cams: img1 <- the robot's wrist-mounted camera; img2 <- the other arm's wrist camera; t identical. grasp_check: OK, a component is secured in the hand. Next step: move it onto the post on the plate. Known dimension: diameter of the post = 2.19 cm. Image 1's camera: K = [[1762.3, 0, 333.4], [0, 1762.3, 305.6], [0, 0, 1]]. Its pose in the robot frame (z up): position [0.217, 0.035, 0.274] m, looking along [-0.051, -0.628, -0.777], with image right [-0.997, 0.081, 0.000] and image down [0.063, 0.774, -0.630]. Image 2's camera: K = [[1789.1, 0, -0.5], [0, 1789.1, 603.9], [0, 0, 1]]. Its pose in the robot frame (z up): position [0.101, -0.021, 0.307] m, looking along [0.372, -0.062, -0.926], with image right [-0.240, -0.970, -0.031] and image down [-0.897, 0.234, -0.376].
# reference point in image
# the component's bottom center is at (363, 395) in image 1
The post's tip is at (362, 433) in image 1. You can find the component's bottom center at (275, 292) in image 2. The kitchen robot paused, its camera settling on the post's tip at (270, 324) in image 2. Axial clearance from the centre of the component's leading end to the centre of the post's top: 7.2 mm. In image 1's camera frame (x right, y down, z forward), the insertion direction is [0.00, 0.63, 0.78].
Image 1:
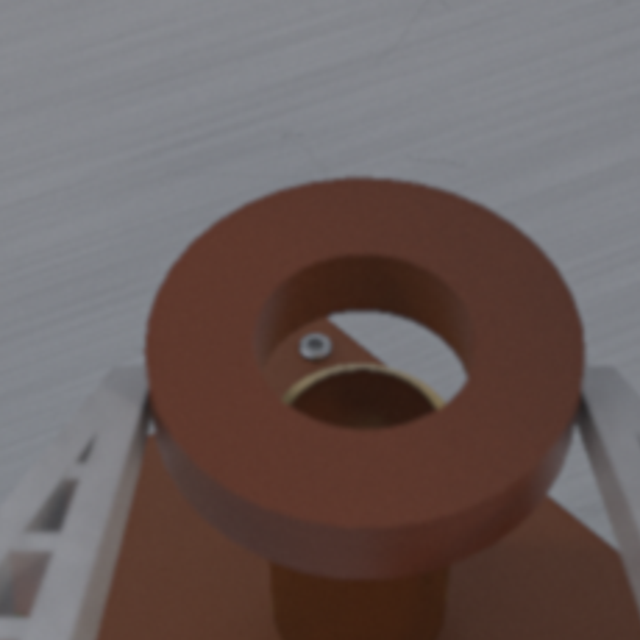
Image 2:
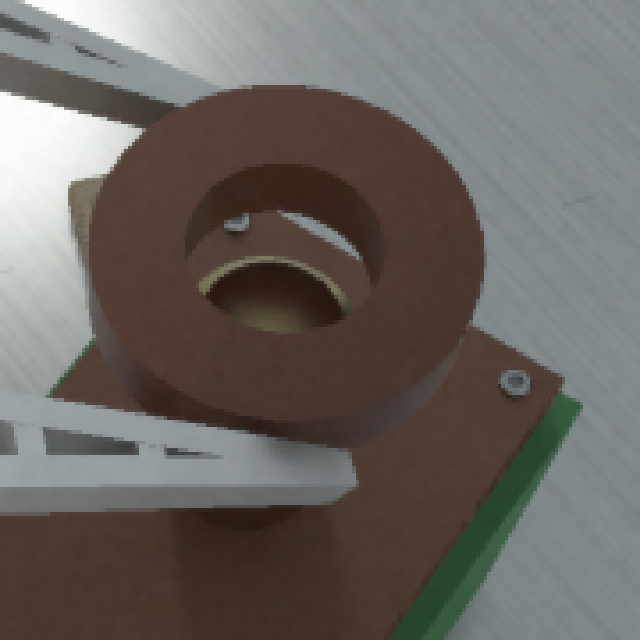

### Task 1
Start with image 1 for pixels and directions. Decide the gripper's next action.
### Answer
It's lined up and straight, so push it straight on.
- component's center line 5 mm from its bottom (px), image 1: (364, 367)
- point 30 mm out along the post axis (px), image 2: (301, 177)
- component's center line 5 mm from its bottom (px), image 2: (280, 269)
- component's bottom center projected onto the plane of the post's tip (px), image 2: (269, 324)
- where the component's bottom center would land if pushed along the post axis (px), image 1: (362, 434)
